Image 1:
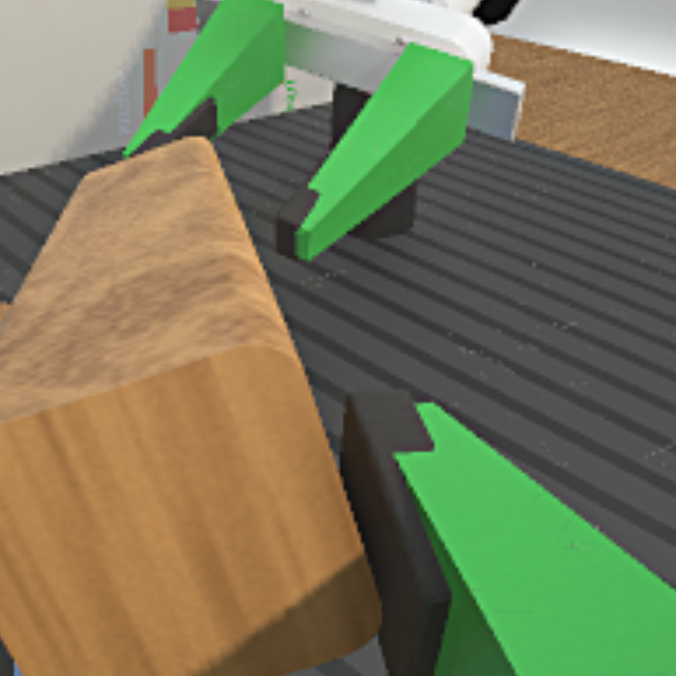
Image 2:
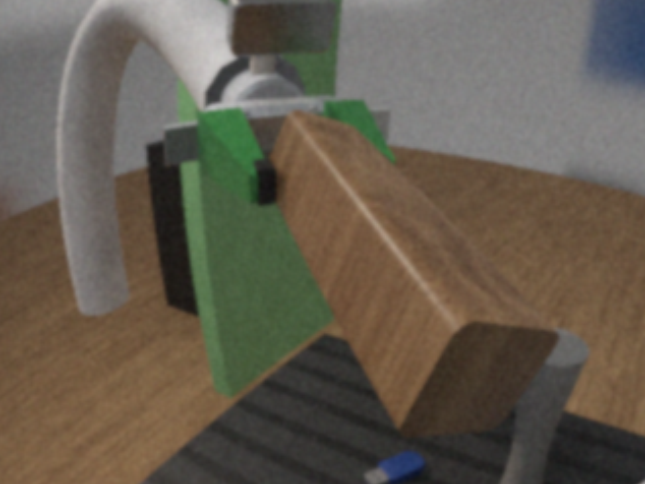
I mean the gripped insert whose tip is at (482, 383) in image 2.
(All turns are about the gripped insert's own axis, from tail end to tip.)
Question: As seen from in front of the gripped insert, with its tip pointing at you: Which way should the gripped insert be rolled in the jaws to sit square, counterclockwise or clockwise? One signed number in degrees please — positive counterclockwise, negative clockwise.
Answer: 20
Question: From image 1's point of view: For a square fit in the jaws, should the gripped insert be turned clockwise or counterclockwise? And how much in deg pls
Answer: 20 deg clockwise
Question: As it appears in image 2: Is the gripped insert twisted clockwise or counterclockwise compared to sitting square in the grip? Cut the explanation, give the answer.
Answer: clockwise
